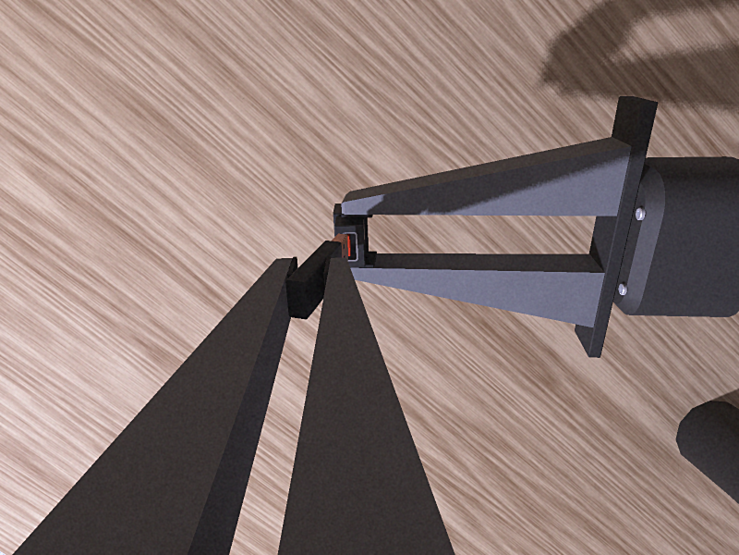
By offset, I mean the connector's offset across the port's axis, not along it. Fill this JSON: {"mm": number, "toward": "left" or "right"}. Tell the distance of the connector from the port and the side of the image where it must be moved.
{"mm": 3, "toward": "right"}

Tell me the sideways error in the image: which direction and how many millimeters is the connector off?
Left, 3 mm

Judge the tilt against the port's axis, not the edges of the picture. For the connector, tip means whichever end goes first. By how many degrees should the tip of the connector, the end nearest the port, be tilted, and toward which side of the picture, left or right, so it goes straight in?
16° to the left

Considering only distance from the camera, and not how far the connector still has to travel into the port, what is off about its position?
It is too close to the camera
